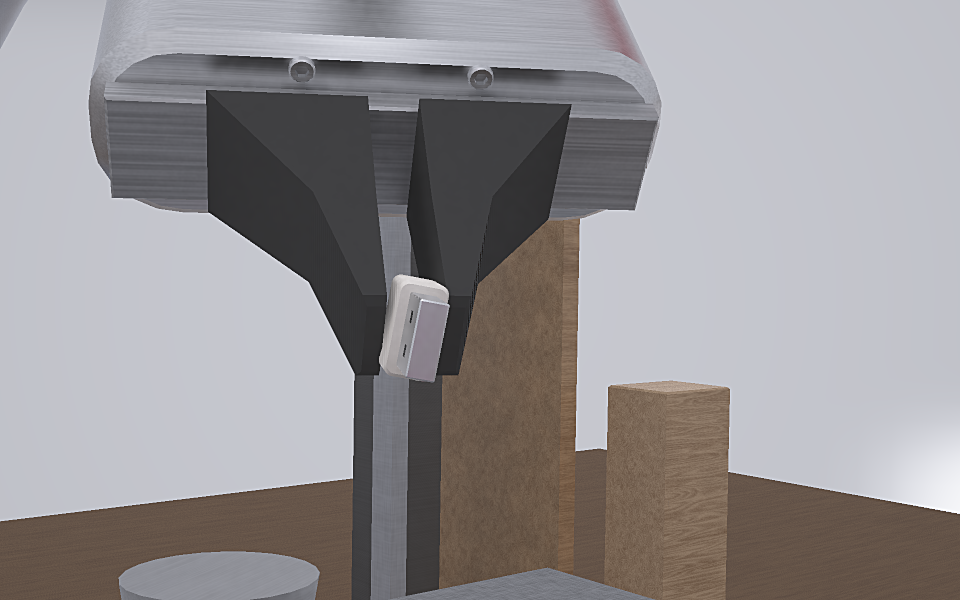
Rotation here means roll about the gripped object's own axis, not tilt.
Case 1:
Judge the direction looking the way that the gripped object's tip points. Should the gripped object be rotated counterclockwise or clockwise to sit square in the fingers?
Clockwise
